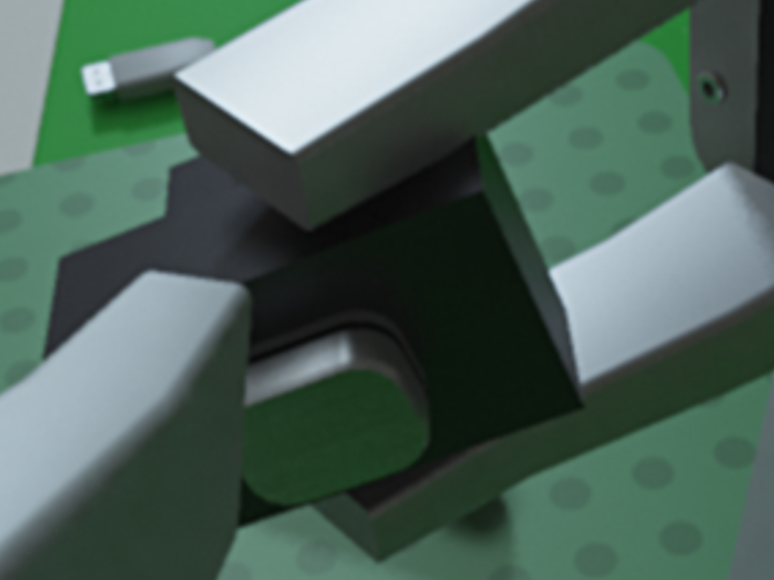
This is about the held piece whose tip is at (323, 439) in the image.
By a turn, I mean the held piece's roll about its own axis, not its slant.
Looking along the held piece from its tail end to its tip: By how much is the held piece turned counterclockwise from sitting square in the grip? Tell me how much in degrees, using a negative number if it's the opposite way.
-16
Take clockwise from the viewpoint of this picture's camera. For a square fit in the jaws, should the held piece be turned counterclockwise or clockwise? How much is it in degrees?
clockwise, 16°
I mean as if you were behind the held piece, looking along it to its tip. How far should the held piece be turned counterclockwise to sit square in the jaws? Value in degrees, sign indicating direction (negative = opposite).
16
